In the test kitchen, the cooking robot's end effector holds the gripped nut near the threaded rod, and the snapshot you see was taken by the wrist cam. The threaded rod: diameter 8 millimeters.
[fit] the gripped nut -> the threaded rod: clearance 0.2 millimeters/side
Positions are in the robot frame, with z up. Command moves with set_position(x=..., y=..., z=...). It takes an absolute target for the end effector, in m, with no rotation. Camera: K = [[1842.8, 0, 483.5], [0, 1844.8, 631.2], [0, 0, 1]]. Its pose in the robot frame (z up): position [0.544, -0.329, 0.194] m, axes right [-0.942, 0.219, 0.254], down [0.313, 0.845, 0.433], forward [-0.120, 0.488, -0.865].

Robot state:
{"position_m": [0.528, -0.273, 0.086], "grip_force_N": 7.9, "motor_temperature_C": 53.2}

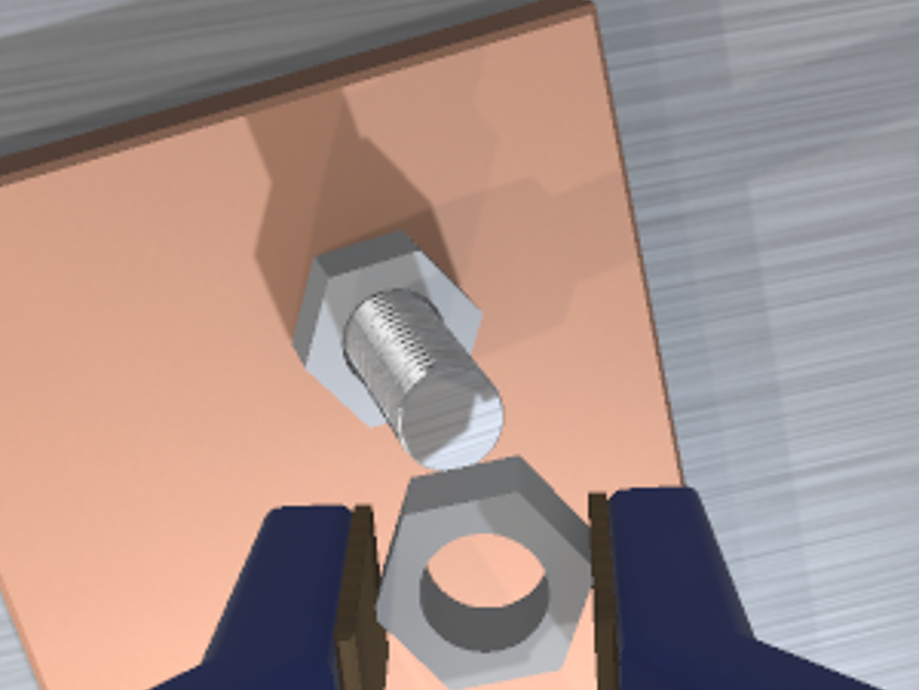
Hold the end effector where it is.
set_position(x=0.528, y=-0.273, z=0.086)
